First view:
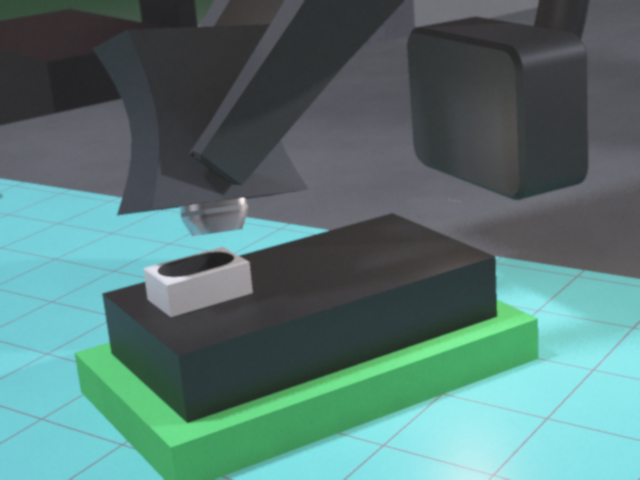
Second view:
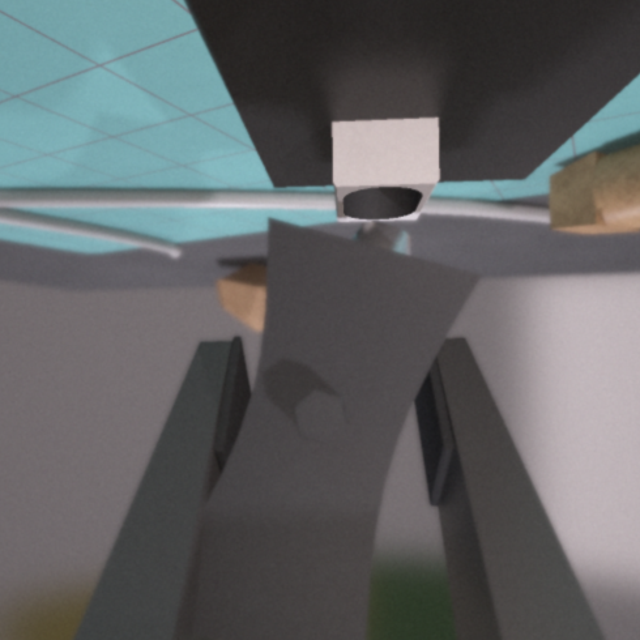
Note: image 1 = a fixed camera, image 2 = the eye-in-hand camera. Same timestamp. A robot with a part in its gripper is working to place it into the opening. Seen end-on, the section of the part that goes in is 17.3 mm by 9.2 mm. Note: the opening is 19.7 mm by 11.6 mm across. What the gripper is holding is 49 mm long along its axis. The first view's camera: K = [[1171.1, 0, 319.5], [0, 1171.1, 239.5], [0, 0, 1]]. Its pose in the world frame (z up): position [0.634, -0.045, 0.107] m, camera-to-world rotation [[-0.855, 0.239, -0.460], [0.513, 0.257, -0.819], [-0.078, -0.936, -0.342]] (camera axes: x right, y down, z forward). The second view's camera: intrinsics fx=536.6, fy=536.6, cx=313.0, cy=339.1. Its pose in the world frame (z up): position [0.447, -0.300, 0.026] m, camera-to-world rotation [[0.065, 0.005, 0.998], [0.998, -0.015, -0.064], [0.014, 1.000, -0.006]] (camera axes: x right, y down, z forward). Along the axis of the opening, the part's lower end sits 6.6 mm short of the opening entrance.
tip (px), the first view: [217, 232]
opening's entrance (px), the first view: [196, 264]
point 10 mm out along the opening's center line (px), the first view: [191, 225]
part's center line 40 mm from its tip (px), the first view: [194, 71]
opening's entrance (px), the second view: [381, 205]
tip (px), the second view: [384, 239]
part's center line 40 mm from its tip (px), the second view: [300, 517]
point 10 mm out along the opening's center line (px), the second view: [381, 270]
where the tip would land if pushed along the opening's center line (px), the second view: [384, 193]
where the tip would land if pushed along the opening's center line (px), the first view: [220, 257]
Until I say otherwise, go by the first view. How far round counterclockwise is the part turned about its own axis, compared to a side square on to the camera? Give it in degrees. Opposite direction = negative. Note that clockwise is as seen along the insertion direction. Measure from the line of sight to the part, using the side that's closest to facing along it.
+26
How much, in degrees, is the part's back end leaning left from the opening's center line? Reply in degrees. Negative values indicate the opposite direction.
+1
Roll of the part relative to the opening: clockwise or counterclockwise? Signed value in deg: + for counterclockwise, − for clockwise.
+2
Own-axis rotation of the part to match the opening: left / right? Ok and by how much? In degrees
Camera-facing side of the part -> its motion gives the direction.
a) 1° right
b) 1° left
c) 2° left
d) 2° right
c
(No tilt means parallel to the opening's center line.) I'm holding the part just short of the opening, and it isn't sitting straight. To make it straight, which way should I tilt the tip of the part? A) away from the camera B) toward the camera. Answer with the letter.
A
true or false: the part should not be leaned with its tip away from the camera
false
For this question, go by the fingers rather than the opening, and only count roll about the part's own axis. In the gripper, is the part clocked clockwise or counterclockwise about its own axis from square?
counterclockwise
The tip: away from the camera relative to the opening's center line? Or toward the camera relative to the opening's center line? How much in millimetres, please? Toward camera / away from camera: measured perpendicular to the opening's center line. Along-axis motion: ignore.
away, 2.6 mm
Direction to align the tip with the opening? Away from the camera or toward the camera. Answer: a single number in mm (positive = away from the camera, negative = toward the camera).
-2.6
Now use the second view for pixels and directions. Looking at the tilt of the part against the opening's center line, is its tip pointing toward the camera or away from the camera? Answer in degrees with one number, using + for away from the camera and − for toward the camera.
+8
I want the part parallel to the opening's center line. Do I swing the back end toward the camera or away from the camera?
away
